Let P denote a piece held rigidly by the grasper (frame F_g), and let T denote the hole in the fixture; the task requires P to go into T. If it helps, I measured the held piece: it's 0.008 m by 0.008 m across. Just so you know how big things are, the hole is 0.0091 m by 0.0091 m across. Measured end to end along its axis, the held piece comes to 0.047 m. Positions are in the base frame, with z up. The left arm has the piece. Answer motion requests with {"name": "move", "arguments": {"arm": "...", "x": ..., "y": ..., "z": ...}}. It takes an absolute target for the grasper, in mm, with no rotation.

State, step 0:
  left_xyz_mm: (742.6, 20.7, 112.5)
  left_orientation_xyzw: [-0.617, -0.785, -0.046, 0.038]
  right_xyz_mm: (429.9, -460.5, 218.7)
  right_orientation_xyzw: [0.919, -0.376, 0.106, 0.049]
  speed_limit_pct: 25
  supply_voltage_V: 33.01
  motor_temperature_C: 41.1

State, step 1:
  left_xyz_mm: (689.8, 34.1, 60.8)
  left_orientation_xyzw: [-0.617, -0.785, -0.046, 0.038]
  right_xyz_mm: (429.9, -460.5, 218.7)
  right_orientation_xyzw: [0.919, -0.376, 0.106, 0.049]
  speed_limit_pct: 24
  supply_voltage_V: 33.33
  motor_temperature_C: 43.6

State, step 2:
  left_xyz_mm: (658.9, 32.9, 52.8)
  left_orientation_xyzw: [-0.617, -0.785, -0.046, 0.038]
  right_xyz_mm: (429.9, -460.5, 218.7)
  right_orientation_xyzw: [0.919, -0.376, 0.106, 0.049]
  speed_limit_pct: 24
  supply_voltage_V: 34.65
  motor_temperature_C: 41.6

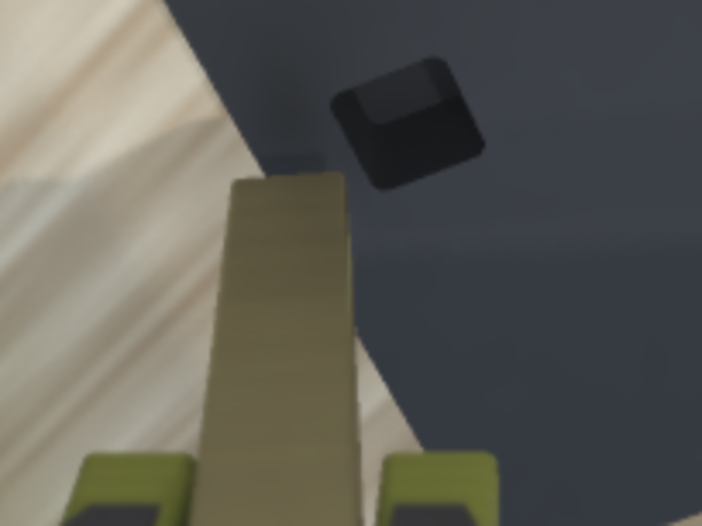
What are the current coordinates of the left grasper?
(658.9, 32.9, 52.8)
